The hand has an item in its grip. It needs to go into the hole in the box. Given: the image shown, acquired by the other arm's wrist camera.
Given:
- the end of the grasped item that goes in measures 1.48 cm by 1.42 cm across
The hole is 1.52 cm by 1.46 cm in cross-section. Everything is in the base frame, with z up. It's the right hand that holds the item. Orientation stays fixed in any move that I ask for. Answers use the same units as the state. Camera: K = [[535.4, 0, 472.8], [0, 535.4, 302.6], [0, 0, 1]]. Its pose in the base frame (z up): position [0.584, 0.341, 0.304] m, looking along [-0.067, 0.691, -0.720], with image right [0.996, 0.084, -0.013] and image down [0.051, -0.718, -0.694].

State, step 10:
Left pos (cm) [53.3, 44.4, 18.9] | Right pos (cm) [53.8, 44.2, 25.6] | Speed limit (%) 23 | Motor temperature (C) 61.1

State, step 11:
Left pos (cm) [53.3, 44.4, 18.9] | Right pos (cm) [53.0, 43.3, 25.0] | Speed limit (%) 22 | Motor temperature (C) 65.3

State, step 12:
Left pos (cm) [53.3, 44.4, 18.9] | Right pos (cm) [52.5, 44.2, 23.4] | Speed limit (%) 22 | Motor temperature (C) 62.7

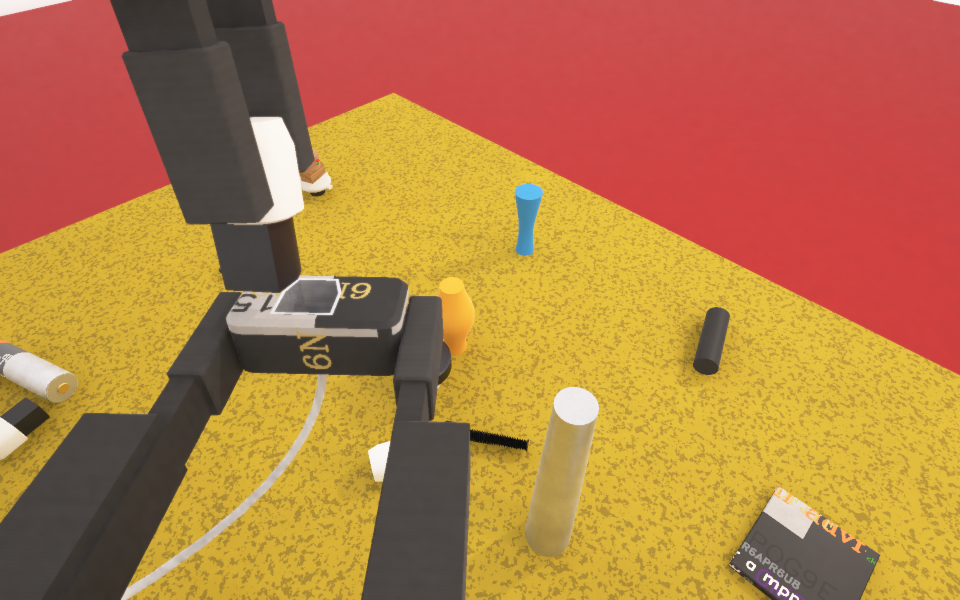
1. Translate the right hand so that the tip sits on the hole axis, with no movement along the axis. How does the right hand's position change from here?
[0.6, 0.8, -0.1]

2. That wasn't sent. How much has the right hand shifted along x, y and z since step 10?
[-1.3, 0.0, -2.2]

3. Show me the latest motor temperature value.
62.7 C
